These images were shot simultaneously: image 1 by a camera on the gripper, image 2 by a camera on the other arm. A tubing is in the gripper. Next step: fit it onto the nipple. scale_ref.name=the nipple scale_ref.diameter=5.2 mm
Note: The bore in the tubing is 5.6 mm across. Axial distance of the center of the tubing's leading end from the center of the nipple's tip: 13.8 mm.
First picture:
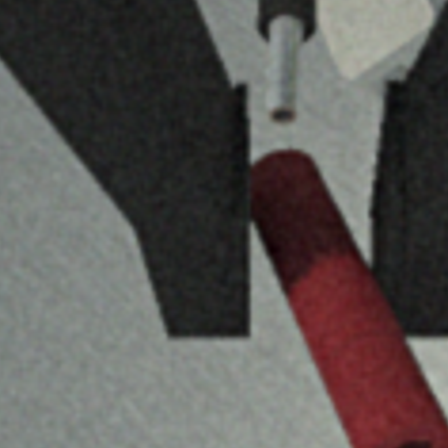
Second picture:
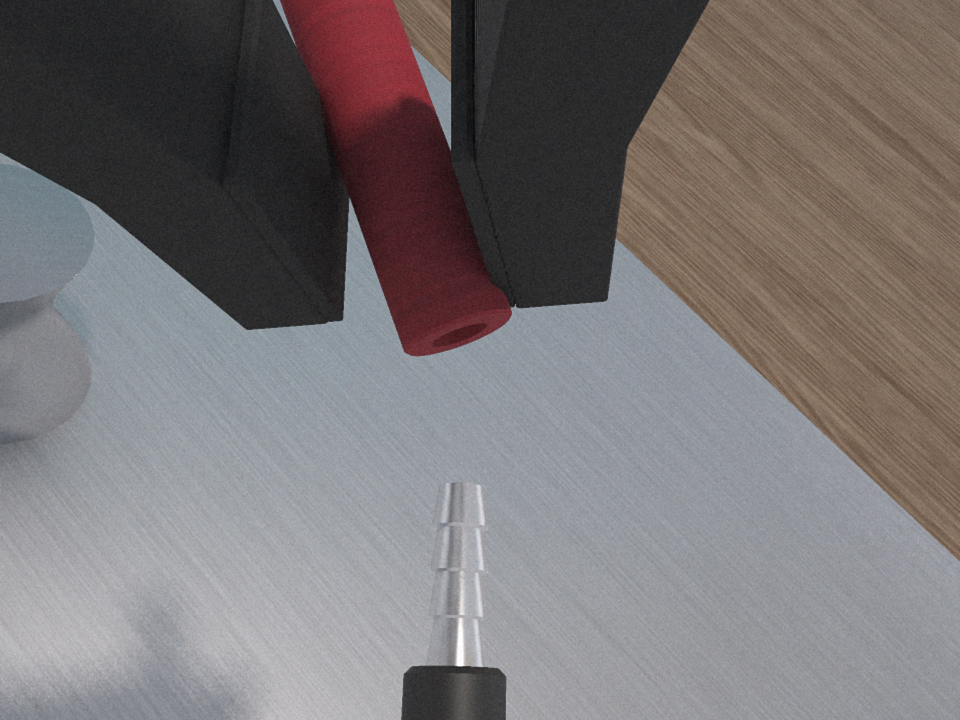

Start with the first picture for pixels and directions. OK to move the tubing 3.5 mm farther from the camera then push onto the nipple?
Not yet. Swing the tubing's rear end 19° left and 15° farther from the camera, pivoting on its leading end. Then make that move, and guide it straight on.
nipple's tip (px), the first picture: (282, 115)
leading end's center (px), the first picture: (278, 181)
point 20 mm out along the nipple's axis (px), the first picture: (277, 235)
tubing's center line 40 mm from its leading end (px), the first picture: (383, 401)
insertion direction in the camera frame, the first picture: [0.07, -0.91, 0.40]
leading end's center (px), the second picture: (459, 335)
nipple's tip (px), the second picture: (460, 487)
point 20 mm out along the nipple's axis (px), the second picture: (466, 292)
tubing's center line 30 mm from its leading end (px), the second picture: (358, 61)
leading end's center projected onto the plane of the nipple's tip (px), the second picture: (454, 478)
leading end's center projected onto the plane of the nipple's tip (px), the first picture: (282, 98)
